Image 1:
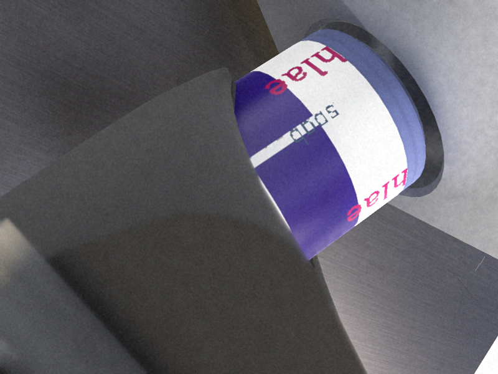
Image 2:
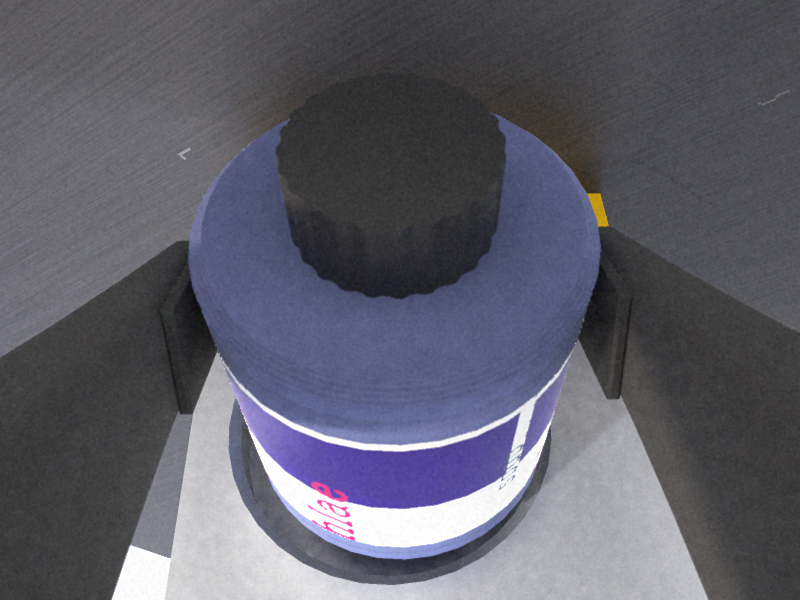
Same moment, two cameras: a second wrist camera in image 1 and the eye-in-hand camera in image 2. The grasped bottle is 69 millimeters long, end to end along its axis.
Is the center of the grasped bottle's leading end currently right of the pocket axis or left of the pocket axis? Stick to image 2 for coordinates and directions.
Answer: right

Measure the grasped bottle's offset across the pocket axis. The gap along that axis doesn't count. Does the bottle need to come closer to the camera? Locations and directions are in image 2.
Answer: No.

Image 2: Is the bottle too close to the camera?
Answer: Yes.
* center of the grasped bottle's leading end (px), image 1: (362, 108)
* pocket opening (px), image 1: (363, 113)
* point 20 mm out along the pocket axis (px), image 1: (311, 149)
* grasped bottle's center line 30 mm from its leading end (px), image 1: (282, 162)
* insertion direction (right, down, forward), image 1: [0.81, -0.55, 0.19]
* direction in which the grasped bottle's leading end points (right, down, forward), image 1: [0.81, -0.55, 0.19]
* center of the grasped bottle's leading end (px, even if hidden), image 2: (400, 421)
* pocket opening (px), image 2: (389, 419)
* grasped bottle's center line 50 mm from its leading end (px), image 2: (394, 250)
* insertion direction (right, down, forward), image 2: [0.02, 0.59, 0.80]
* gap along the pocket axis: 0.2 mm
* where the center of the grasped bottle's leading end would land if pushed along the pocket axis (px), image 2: (400, 421)
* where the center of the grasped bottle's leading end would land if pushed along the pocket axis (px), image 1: (362, 108)

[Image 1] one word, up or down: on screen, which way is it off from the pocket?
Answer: up
